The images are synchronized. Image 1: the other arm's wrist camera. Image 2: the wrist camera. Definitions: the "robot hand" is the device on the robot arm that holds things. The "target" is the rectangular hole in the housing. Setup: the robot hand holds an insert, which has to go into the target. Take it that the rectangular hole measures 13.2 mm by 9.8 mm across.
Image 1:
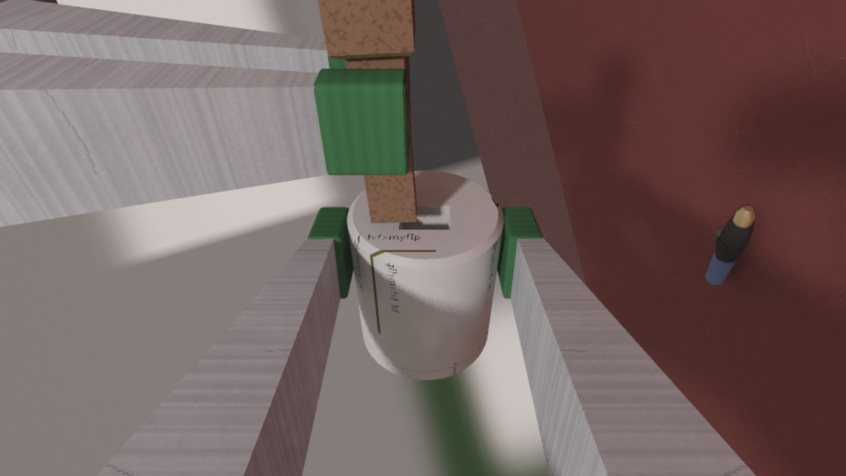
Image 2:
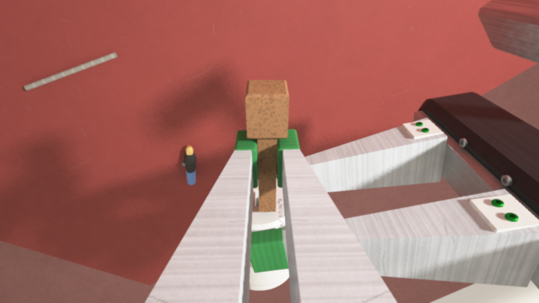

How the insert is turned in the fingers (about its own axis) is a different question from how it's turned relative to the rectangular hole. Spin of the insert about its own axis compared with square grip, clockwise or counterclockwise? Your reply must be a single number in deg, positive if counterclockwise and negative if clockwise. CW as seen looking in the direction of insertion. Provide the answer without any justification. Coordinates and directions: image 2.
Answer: 0.0
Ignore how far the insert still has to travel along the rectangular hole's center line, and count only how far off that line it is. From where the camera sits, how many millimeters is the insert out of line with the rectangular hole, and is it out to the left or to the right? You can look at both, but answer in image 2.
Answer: 1.5 mm, to the right
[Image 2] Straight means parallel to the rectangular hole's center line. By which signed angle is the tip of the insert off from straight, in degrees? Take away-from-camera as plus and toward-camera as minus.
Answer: +2.7°
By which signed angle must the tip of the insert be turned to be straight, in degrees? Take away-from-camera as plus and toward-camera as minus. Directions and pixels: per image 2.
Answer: -2.7°
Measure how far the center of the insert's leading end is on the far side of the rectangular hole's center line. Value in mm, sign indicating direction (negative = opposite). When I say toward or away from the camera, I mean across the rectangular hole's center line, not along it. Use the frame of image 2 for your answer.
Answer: -8.0
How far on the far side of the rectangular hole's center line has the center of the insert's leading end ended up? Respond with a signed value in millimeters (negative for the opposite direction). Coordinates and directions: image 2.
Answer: -8.0
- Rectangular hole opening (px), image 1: (425, 217)
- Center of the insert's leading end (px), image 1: (394, 212)
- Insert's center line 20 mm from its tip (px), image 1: (386, 145)
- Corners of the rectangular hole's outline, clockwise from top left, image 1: (401, 206), (449, 206), (450, 229), (399, 229)
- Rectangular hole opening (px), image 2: (264, 197)
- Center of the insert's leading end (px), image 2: (267, 203)
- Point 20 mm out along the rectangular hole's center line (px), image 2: (263, 166)
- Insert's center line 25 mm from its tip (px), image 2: (267, 163)
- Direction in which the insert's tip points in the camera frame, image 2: [0.00, 0.83, 0.56]
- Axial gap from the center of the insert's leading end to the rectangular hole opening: 2.8 mm
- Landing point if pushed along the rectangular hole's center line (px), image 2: (267, 207)
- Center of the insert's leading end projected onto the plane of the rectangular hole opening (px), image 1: (394, 221)
